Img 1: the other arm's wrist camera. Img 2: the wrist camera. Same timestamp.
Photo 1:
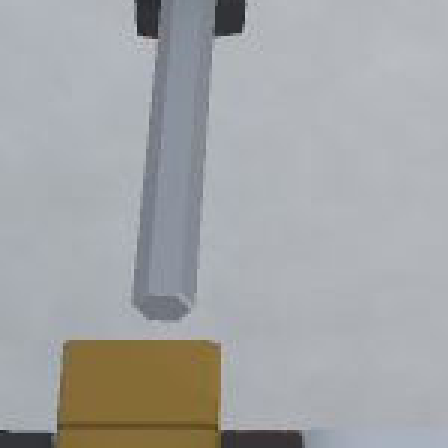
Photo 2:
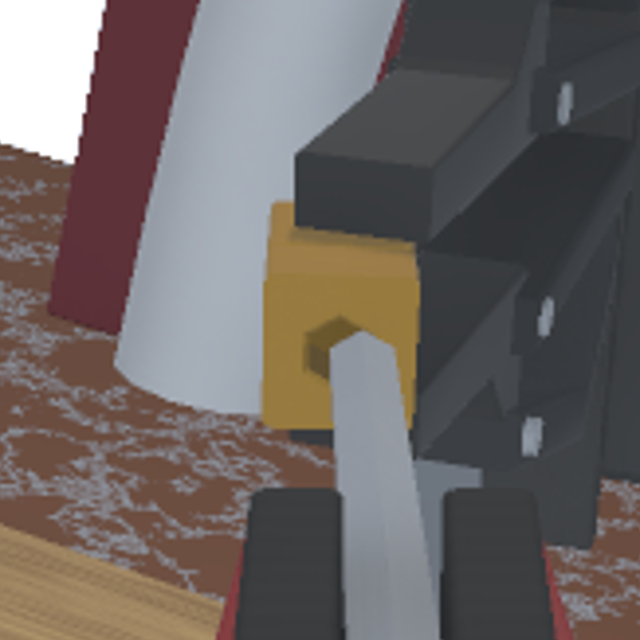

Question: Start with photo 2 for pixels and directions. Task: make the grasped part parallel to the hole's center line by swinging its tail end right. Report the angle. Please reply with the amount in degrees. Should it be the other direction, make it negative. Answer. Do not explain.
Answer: -1
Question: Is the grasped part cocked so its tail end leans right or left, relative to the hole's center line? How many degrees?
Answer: Right, 1°
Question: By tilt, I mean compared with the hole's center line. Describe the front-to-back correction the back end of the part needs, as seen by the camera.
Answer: Leaning away from the camera
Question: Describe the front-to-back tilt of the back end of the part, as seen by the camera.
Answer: Leaning toward the camera
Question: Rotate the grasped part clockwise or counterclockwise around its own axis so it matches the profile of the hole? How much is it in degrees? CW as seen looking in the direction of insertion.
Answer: Clockwise, 3°
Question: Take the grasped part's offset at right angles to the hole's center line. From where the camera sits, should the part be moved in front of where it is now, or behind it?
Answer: behind
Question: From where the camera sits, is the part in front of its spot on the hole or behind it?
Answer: in front
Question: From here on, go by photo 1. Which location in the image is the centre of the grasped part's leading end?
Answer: [163, 308]
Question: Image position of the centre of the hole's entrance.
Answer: [144, 377]
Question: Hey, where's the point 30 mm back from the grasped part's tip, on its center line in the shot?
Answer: [182, 78]
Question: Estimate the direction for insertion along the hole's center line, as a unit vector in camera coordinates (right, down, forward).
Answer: [0.00, 0.80, -0.59]
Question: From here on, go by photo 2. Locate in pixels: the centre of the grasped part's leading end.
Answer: [362, 363]
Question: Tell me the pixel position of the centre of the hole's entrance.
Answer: [339, 354]
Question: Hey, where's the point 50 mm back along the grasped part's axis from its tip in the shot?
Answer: [388, 615]
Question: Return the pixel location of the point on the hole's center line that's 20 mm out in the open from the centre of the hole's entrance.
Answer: [341, 440]
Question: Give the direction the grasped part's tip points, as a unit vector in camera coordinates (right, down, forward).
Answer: [-0.04, -0.40, 0.91]
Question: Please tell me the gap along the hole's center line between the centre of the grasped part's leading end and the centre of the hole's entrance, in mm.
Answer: 6.8 mm
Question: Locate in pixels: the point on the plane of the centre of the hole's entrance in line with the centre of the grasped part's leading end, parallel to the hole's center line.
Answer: [360, 337]
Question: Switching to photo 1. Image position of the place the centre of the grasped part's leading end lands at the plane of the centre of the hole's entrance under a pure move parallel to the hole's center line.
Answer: [161, 368]
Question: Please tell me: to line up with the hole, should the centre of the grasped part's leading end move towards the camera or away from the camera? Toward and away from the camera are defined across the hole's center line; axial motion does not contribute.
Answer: Away
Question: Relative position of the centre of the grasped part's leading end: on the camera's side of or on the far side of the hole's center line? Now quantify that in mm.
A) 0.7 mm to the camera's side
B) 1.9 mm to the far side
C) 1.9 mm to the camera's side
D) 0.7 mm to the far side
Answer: C
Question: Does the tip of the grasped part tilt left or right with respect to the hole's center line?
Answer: Left
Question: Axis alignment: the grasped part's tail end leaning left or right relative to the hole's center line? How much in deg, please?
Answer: Right, 2°
